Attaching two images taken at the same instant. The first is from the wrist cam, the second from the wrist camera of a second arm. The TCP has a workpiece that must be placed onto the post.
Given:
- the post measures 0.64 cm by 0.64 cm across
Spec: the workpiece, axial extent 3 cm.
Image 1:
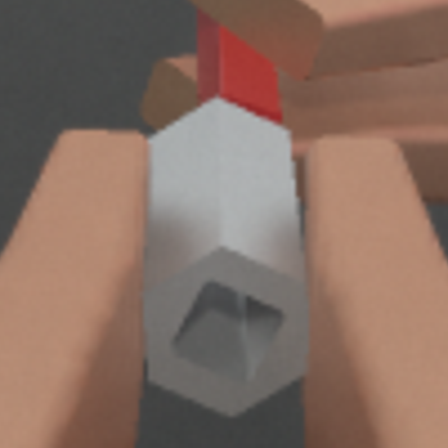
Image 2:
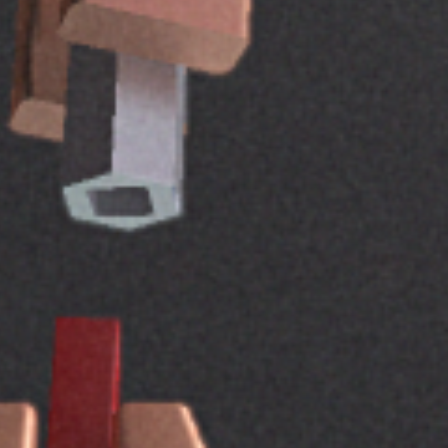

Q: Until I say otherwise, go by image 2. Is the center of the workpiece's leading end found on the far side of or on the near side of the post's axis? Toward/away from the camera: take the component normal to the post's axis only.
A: Far side
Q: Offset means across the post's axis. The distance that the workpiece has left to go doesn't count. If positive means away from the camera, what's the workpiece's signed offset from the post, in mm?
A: +3 mm
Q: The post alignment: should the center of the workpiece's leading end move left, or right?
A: Left
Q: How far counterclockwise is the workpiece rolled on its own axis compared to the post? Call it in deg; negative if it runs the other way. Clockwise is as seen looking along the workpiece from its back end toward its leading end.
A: -5
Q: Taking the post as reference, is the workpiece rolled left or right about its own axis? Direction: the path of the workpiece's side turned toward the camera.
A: Left
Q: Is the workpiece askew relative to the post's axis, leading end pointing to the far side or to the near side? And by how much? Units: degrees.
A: 0 degrees
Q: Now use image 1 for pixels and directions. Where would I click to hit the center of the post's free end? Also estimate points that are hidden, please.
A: [240, 133]
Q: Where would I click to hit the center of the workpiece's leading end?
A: [220, 171]
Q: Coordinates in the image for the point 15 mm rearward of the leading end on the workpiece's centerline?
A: [223, 246]
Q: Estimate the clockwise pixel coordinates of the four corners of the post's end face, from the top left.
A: [221, 93], [283, 115], [259, 173], [197, 151]
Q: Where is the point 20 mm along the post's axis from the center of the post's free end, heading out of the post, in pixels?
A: [246, 223]
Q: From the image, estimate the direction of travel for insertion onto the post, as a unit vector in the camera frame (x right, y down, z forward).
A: [-0.04, -0.25, 0.97]
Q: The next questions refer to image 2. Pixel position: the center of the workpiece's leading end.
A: [120, 201]
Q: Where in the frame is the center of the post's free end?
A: [88, 330]
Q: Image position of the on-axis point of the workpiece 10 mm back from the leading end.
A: [124, 121]
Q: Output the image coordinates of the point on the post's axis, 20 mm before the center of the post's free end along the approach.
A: [98, 159]
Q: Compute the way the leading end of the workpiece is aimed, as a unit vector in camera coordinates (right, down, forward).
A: [-0.06, 0.88, -0.48]
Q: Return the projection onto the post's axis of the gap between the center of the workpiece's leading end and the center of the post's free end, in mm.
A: 17 mm
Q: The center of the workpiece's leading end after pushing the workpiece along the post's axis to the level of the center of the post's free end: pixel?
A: [113, 343]
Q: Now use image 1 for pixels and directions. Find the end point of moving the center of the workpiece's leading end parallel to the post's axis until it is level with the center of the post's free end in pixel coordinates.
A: [217, 100]
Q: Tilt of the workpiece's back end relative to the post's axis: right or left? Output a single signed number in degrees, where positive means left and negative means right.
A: 0
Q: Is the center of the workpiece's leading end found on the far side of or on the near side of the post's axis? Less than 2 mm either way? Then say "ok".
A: Near side
